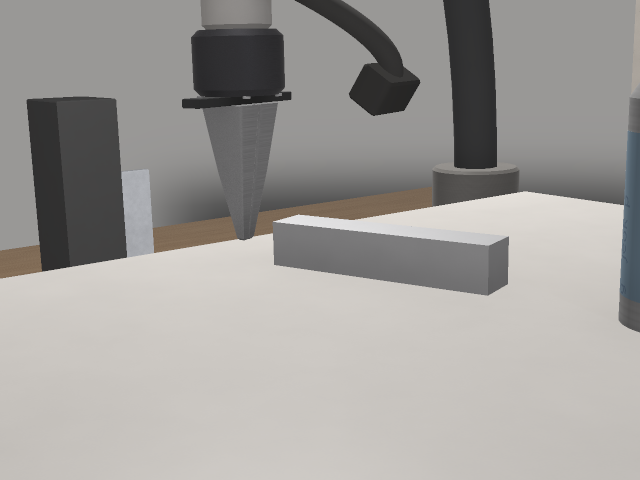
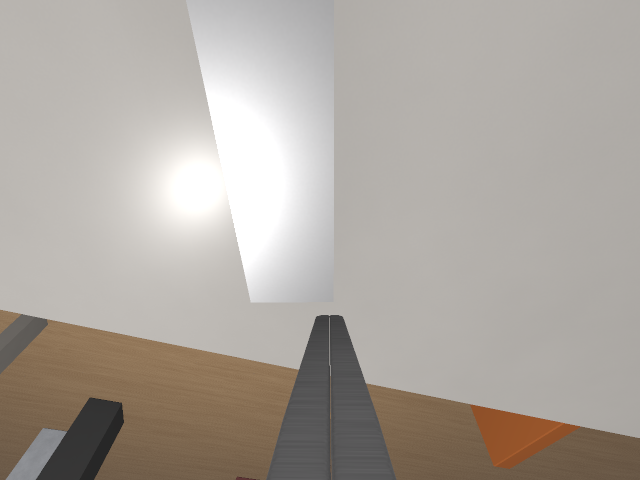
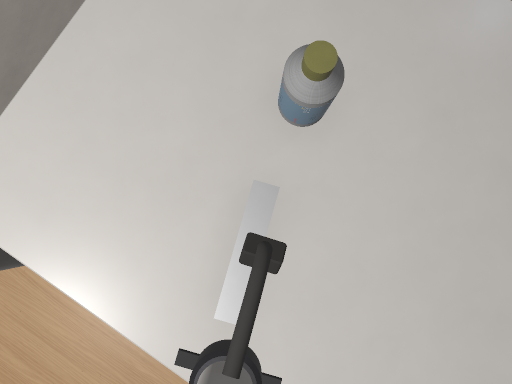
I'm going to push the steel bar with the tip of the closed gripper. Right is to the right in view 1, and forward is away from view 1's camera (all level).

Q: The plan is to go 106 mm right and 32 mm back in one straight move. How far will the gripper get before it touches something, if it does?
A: About 21 mm
